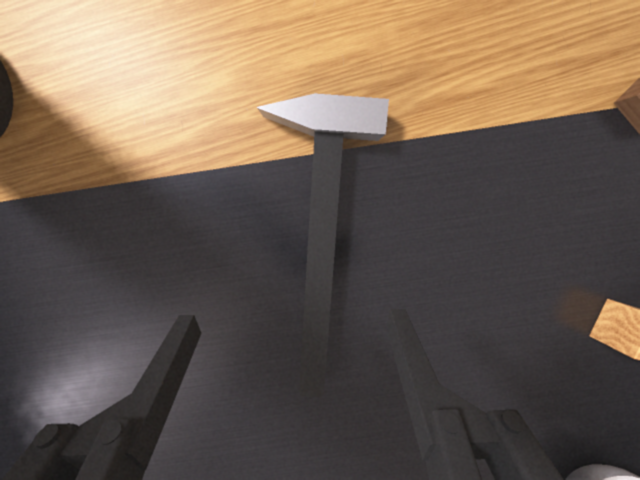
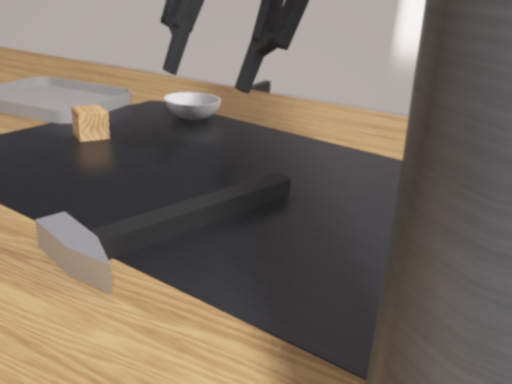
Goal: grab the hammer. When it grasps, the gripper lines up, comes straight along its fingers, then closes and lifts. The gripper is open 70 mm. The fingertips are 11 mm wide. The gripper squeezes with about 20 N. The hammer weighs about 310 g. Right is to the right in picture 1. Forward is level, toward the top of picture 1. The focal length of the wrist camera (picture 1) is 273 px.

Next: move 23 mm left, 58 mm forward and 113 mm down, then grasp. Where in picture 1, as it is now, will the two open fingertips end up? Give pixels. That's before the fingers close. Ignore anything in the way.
(226, 180) and (321, 178)

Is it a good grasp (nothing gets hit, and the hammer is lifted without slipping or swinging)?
No.

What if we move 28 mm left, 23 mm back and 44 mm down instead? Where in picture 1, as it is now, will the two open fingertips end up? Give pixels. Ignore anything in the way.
(184, 327) and (313, 324)

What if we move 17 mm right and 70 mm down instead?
(274, 272) and (387, 269)

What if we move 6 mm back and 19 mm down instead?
(217, 316) and (376, 311)

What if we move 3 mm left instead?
(190, 324) and (380, 319)

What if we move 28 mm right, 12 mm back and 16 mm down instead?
(280, 332) and (441, 327)

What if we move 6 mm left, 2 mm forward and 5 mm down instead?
(189, 314) and (370, 309)

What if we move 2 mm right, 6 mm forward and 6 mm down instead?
(209, 302) and (390, 297)

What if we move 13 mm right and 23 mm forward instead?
(230, 263) and (427, 258)
